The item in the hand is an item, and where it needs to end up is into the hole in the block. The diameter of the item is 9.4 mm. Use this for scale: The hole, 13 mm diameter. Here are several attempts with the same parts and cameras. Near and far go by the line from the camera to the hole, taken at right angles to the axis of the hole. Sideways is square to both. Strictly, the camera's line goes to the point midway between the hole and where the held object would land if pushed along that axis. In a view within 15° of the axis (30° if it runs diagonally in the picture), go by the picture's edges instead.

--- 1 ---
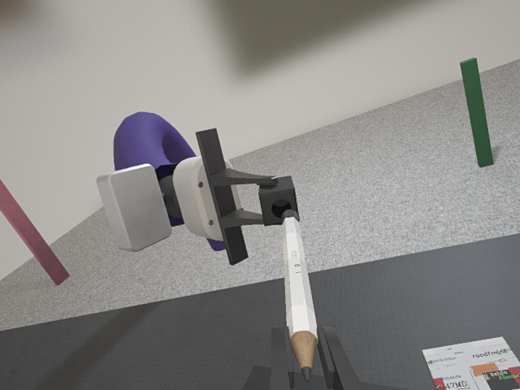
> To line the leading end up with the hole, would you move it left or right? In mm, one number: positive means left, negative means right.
4.3
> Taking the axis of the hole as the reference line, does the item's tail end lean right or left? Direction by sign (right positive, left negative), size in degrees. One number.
-2
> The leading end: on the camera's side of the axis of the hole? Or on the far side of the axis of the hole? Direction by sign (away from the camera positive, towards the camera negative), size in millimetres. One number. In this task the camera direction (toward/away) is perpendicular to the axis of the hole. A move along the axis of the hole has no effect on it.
-1.7

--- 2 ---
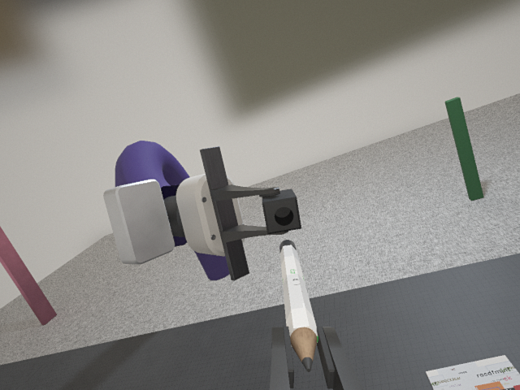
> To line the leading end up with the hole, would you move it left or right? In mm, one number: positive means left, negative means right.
0.3
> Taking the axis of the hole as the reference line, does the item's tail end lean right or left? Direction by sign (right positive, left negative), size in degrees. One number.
-1
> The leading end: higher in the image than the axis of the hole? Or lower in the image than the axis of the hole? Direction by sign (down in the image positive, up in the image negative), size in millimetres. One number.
11.8

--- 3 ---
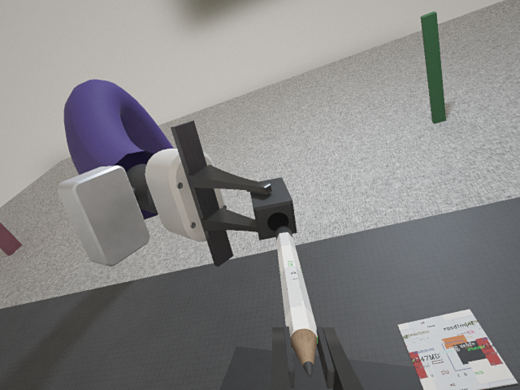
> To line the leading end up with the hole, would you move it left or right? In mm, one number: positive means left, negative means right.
1.0
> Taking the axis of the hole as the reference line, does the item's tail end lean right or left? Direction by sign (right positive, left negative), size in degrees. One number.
-3
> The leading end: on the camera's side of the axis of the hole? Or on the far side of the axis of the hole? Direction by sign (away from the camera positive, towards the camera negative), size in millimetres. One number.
5.0

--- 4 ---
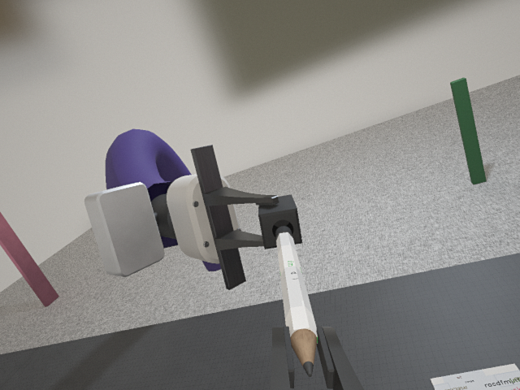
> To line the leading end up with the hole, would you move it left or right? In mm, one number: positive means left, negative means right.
0.0
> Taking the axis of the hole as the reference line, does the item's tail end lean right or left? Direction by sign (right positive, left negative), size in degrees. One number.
0
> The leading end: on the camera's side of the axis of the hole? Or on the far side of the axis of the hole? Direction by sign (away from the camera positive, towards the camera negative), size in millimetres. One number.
0.0

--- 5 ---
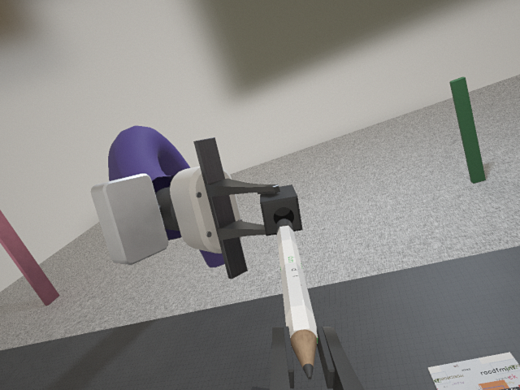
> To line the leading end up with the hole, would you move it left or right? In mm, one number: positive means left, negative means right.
-0.9
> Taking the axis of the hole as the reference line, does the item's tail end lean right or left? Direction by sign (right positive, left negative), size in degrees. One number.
-1
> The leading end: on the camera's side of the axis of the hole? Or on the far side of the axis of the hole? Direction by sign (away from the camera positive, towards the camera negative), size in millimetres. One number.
1.0

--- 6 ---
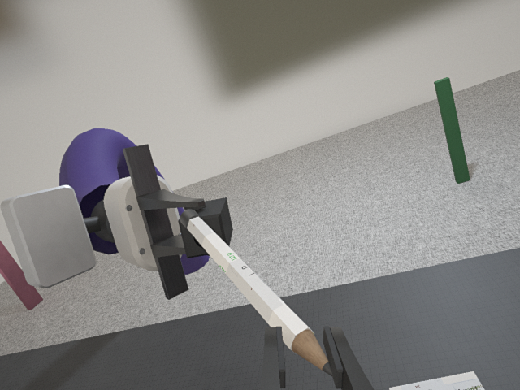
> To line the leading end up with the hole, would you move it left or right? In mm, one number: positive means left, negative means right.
-13.7
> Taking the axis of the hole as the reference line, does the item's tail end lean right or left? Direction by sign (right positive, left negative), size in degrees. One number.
31
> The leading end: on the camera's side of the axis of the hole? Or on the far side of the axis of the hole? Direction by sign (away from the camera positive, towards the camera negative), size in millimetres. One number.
-6.9

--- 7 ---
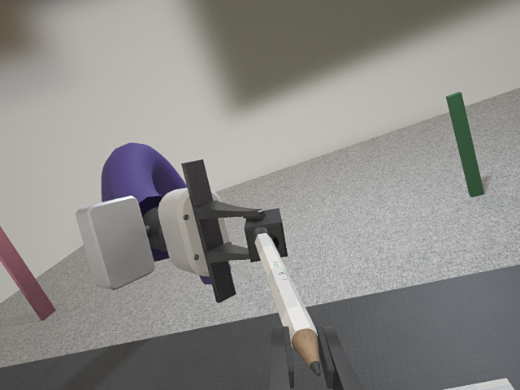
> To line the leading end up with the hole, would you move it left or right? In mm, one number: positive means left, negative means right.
-4.7
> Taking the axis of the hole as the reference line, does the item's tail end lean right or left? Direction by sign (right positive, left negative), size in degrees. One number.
8
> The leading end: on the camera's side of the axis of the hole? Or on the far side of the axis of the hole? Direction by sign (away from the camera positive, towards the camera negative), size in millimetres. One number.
-8.6
